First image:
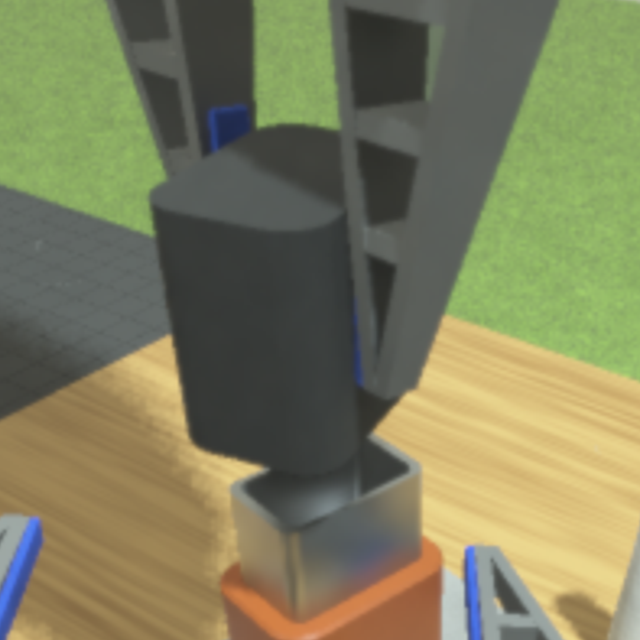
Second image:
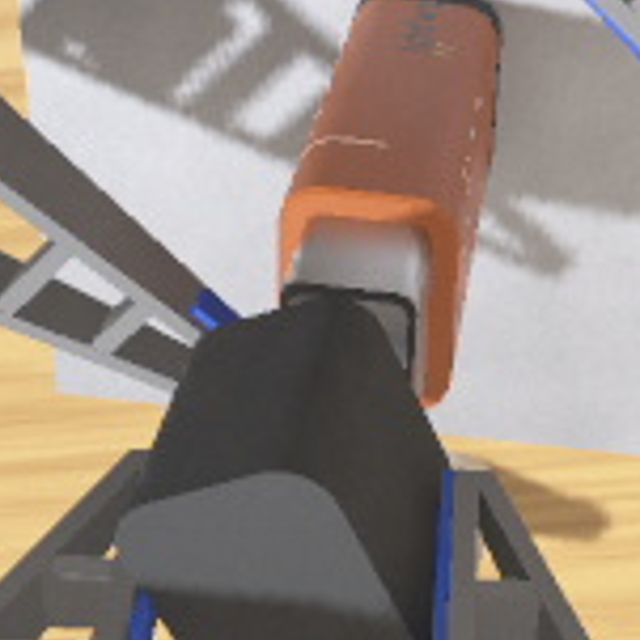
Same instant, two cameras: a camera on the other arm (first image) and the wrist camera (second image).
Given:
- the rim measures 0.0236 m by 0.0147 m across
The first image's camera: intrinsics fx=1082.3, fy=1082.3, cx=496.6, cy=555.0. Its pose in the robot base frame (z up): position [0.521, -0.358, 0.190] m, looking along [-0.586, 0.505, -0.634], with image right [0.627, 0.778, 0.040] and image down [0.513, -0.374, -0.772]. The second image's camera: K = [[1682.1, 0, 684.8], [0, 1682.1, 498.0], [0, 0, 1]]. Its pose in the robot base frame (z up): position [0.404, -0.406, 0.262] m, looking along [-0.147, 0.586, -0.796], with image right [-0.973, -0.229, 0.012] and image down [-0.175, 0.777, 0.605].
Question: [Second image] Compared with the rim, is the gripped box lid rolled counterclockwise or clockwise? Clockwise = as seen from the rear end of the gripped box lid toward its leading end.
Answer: Counterclockwise

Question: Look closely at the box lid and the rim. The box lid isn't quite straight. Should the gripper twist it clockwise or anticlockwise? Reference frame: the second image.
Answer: clockwise

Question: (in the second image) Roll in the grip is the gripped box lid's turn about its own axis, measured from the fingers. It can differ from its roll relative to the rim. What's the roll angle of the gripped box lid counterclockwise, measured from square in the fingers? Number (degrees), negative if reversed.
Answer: 25

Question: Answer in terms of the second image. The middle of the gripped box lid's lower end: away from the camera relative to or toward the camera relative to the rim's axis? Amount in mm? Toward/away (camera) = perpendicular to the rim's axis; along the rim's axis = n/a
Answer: Toward, 2 mm

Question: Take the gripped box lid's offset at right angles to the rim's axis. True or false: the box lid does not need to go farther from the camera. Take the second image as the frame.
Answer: False

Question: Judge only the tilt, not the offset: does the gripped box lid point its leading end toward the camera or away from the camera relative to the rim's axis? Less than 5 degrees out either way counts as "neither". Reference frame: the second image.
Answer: neither

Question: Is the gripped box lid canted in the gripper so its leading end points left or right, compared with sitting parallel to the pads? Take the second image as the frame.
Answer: Right
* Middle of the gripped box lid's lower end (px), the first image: (308, 404)
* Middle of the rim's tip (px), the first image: (327, 477)
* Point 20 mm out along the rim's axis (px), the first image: (317, 345)
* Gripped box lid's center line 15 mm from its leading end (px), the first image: (299, 295)
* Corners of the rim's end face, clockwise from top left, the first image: (222, 486), (361, 424), (428, 468), (287, 538)
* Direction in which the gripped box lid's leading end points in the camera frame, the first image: [-0.04, 0.77, 0.63]
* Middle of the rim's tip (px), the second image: (346, 379)
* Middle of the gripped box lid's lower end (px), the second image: (329, 427)
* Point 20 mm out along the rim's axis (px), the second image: (317, 486)
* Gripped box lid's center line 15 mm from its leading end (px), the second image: (305, 515)
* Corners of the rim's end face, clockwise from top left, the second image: (279, 279), (417, 295), (408, 470), (280, 457)
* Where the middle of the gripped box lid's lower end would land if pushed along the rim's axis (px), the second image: (346, 363)
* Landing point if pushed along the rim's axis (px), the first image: (315, 483)

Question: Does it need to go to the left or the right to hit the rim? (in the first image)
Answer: right
